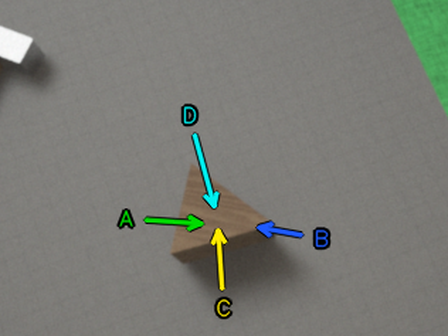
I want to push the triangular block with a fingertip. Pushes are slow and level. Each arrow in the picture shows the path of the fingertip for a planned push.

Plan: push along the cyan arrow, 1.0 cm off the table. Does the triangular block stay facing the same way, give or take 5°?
No
